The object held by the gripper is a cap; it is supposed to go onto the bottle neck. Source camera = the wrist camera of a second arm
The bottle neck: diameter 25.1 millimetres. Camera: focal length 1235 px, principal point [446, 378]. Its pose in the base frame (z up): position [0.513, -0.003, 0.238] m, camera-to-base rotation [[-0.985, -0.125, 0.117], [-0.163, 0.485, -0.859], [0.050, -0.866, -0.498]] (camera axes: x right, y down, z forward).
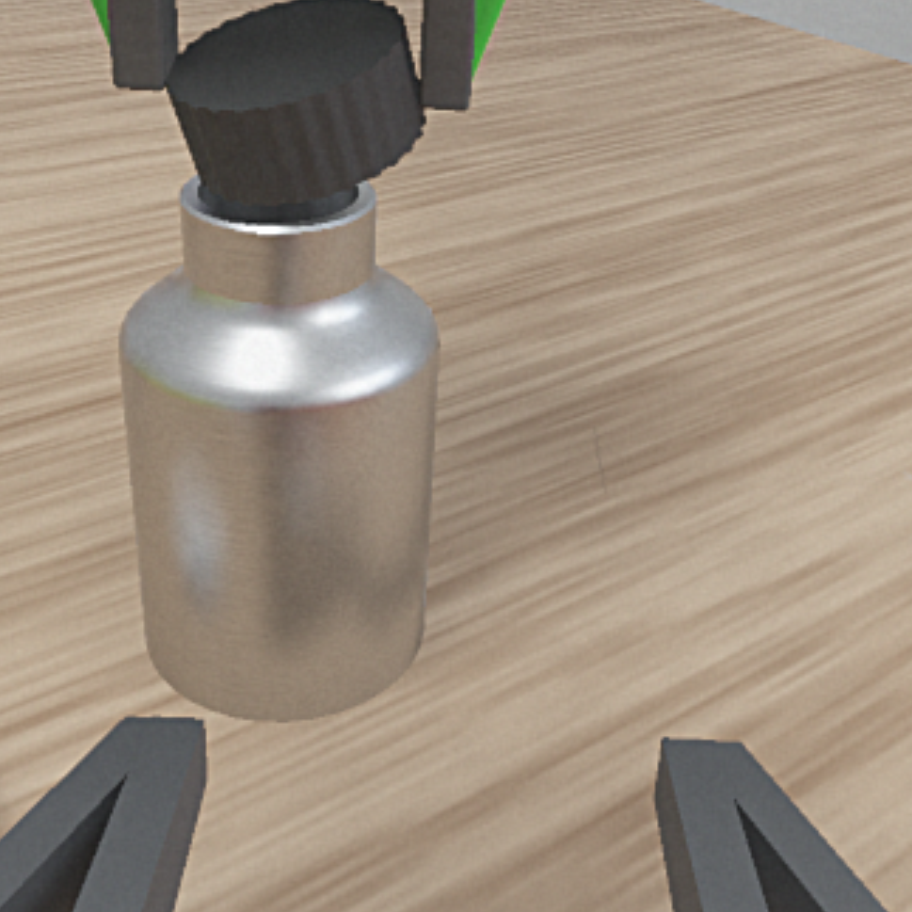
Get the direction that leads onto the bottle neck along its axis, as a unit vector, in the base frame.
[0.00, 0.00, -1.00]
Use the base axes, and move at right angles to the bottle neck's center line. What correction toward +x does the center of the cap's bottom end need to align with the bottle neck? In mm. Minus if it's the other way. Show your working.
Move to the right ≈ -4.2 mm, along [-0.96, -0.27, 0.00]
Move away from the viewer ≈ -2.7 mm, along [0.27, -0.96, 0.00]
x: -4.2 × -0.96 + -2.7 × 0.27 = 3.3 mm
Answer: +3.3
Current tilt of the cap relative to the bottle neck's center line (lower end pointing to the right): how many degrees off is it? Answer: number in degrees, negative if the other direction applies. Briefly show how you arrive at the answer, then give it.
Lower end at [311, 140]
10 mm back along its center line: [290, 69]
If it were straight, that would be at [311, 63]
The difference has a component of 20.9 px to the left
At about 8.16 px/mm, that's 20.9 / 8.16 = 2.6 mm
Its top leans asin(2.6 / 10) = 15° that way, so its lower end points to the right
Answer: +15
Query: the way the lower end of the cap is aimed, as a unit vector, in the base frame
[-0.21, -0.21, -0.96]
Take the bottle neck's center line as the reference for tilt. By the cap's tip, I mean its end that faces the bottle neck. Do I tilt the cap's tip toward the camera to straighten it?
Yes.
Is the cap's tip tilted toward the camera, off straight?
No.
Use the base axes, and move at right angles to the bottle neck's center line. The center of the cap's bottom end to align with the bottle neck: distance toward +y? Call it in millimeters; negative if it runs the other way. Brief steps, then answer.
Move to the right ≈ -4.2 mm, along [-0.96, -0.27, 0.00]
Move away from the viewer ≈ -2.7 mm, along [0.27, -0.96, 0.00]
y: -4.2 × -0.27 + -2.7 × -0.96 = 3.7 mm
Answer: +3.7
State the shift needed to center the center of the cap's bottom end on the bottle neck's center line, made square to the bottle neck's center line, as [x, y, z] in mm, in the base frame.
[3.3, 3.8, 0.0]
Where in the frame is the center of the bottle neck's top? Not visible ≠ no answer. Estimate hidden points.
[278, 190]
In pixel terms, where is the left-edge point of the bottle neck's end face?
[183, 189]
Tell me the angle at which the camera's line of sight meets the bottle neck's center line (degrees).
69°
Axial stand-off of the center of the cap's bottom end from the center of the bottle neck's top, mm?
5.7 mm
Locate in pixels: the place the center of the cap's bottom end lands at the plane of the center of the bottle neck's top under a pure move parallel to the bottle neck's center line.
[311, 182]
